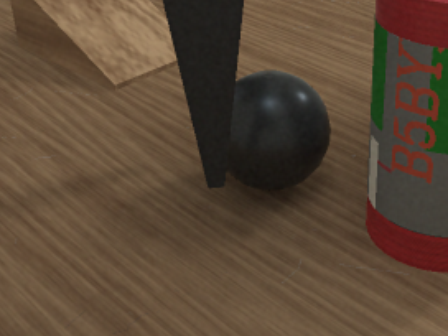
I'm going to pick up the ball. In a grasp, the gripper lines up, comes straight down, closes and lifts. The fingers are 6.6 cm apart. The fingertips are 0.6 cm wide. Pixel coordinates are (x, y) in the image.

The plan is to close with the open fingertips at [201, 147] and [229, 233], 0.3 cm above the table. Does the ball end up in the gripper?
No
